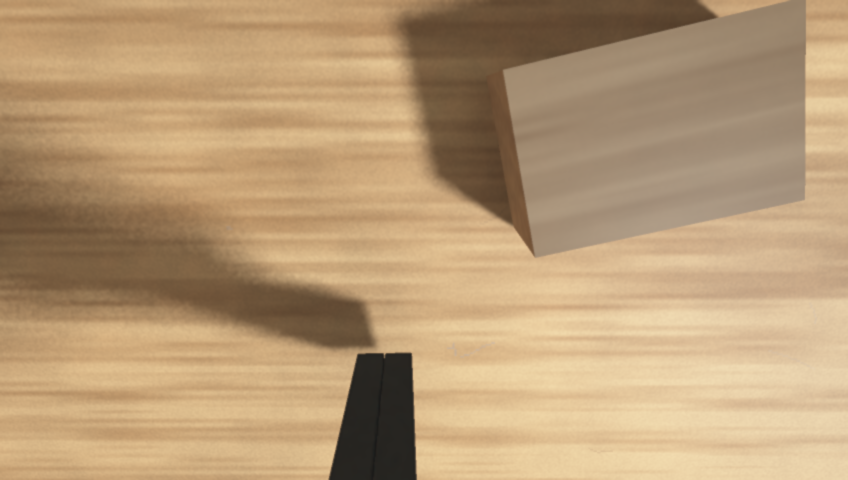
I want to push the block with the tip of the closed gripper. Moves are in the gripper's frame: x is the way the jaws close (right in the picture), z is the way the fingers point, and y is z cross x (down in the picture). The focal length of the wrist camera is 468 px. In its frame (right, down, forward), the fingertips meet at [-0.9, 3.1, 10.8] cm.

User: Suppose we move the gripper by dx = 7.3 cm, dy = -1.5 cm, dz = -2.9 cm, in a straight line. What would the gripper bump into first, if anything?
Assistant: Nothing

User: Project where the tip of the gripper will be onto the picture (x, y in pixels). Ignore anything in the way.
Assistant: [821, 431]

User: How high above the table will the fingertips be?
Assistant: 4.4 cm
